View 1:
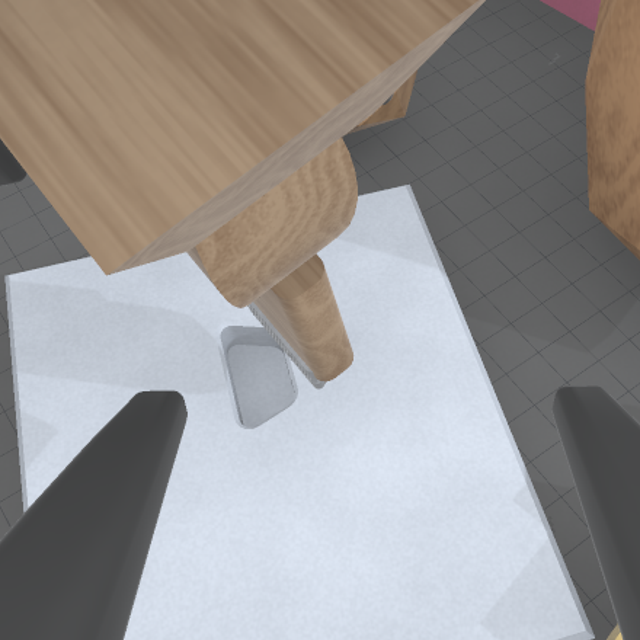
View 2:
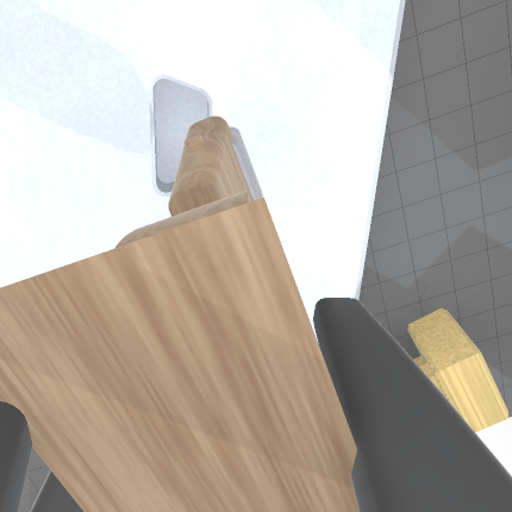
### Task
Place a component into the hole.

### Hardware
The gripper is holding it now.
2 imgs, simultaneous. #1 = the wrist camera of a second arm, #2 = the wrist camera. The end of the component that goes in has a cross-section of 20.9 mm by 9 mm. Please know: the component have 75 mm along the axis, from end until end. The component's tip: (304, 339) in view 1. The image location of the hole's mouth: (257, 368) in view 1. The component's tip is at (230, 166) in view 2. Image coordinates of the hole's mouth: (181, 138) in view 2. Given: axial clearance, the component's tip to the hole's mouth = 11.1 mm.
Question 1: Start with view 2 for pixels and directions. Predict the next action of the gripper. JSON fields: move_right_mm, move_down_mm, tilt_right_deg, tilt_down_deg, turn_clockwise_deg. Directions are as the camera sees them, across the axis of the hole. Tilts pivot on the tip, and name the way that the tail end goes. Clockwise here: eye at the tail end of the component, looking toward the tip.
{"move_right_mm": -9.8, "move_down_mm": -2.9, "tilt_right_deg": 7, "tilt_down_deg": -7, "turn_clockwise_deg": 22}
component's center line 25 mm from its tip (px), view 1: (273, 270)
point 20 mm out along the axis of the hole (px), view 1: (238, 309)
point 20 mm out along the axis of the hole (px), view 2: (180, 162)
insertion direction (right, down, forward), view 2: [0.01, -0.51, 0.86]
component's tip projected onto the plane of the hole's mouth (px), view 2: (227, 153)
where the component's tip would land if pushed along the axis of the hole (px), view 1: (309, 369)
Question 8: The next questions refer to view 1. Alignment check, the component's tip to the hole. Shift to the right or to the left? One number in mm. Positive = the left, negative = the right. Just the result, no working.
9.8
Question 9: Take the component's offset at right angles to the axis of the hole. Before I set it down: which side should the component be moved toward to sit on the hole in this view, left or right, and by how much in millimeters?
Left, 9.8 millimeters
